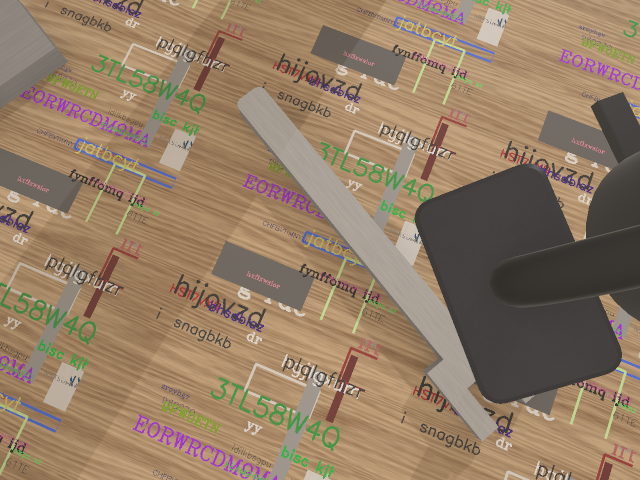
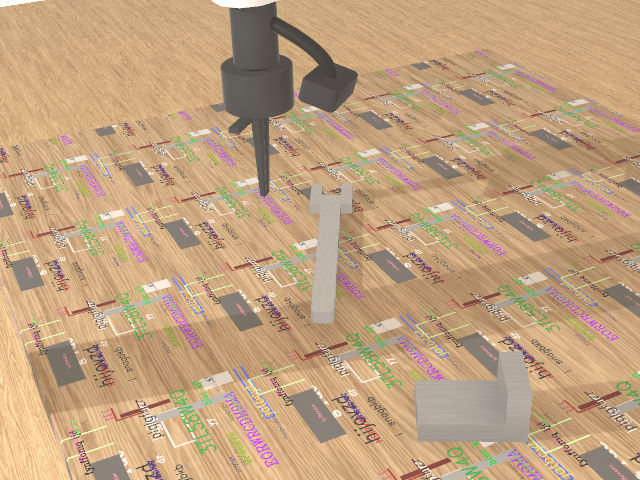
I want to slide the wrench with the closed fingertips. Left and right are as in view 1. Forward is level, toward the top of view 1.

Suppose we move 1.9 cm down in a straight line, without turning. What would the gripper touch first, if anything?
Nothing
